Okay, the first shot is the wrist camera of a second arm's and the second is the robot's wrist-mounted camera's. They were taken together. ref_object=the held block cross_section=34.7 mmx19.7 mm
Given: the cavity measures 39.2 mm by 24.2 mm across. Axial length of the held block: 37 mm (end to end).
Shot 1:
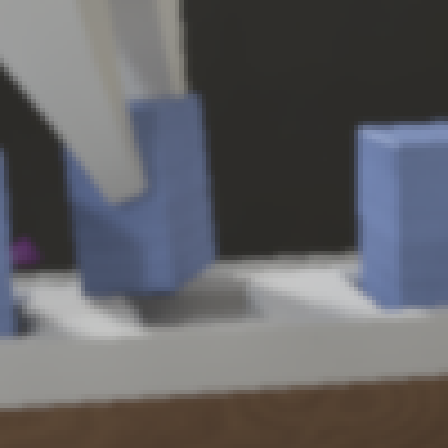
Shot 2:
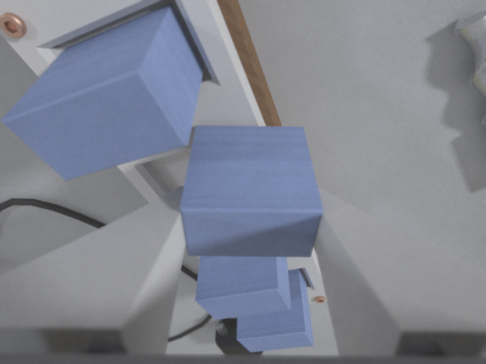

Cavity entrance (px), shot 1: x=199, y=301
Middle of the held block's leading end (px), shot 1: x=151, y=281
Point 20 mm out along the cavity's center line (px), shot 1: x=194, y=202
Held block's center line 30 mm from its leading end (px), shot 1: x=136, y=139
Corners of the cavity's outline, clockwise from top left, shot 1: x=130, y=288, x=244, y=280, x=275, y=317, x=147, y=326
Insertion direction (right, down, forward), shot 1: [0.05, 0.98, 0.21]
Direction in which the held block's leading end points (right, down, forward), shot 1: [0.10, 0.98, 0.19]
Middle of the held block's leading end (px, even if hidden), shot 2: x=248, y=149
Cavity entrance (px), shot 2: x=202, y=176
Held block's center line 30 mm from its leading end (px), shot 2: x=250, y=214
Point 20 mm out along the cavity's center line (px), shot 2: x=196, y=218
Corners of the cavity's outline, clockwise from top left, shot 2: x=140, y=167, x=239, y=139, x=261, y=185, x=172, y=206
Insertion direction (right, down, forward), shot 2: [0.02, -0.71, 0.70]
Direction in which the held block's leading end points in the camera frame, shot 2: [0.00, -0.67, 0.74]
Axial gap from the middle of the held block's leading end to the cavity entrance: 1 mm
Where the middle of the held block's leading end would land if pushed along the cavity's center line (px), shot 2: x=248, y=147
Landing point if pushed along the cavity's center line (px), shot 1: x=151, y=285

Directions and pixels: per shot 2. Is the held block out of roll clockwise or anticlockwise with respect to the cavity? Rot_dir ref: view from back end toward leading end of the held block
Clockwise

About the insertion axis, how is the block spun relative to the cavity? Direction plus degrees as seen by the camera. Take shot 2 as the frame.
CW 21°

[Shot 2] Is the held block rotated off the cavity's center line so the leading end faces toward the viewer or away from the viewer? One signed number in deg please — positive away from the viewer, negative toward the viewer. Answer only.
3

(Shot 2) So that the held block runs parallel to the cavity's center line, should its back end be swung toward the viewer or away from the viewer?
Away

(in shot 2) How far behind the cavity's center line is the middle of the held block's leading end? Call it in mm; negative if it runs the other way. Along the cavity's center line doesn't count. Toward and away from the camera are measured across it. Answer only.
-16

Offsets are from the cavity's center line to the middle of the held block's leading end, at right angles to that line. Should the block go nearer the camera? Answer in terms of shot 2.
No

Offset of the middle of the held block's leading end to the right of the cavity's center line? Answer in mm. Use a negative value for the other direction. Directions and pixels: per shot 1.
-10

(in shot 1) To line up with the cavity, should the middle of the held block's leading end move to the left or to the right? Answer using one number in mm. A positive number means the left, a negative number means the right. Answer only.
-10
